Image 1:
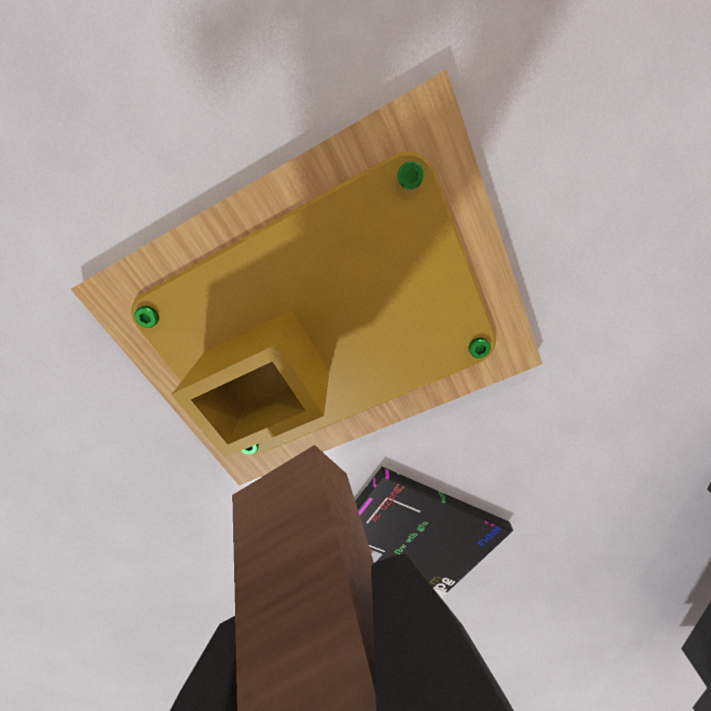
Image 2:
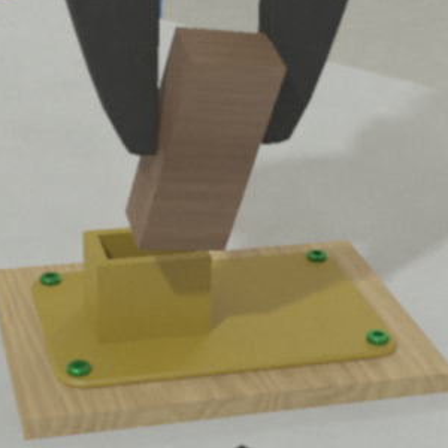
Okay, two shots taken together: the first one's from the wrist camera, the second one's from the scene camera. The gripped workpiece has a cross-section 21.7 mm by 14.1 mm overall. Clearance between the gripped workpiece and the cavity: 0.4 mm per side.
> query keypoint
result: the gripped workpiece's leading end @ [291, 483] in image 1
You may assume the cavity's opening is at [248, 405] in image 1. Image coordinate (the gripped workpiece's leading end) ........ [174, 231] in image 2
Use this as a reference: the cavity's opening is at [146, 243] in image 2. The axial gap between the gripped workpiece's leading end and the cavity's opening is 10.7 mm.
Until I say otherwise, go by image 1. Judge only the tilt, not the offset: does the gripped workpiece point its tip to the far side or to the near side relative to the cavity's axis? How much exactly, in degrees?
Near side, 4°
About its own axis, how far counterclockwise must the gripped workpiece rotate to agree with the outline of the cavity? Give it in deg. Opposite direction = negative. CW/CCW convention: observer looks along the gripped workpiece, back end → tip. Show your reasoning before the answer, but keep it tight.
Across its tip, its midline runs from [252, 506] to [331, 459]
Matched to the cavity, that would run from [250, 505] to [332, 460]
So it's rolled about 4° counterclockwise
Answer: -4
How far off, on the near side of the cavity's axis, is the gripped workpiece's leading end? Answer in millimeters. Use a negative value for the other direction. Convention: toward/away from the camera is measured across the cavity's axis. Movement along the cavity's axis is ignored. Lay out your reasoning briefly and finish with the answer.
Image 1: tip at [291, 483], cavity at [248, 405]
Image 2: tip at [174, 231], cavity at [146, 243]
Let g be the gap along the axis, d the offset away from image 1's camera, and s the offset to the right in image 1
s ≈ 14.5 mm
In image 1 it looks 12.8 mm out along the axis: 0.6 g + 0.79 d - 0.1 s = 12.8
In image 2 it looks 2.9 mm out along the axis: 0.91 g - 0.35 d - 0.23 s = 2.9
Solving: g = 10.7 mm, d = 9.9 mm
Answer: -9.9
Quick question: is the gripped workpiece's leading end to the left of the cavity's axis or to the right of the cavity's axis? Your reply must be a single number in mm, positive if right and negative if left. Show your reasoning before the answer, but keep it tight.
Tip at [291, 483], cavity at [248, 405]
Gap along the axis ≈ 10.7 mm
Pushed straight in, it lands at [297, 451]
Its miss has a component of 60.2 px right
Scale that way ≈ 4.15 px/mm
Offset = 60.2 / 4.15 = 14.5 mm
Answer: 14.5
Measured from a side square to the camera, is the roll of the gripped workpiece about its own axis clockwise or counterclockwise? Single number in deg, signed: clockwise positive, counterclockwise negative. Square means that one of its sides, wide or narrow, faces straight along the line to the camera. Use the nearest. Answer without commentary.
-29
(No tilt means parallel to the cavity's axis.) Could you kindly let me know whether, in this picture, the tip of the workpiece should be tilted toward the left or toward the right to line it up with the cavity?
The tip should be tilted toward the right.
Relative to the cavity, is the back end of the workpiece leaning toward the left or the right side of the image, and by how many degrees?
Toward the right side, 18 degrees
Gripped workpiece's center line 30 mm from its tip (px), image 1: [316, 631]
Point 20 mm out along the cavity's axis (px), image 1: [223, 464]
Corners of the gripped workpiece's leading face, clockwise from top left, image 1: [232, 494], [314, 444], [346, 473], [271, 517]
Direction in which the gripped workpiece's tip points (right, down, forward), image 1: [-0.26, -0.58, 0.77]
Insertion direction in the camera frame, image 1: [0.00, -0.45, 0.89]
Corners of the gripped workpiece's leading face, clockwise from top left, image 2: [124, 211], [208, 214], [224, 251], [138, 250]
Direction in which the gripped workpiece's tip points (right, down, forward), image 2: [-0.25, 0.79, 0.56]
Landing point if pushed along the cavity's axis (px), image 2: [173, 271]
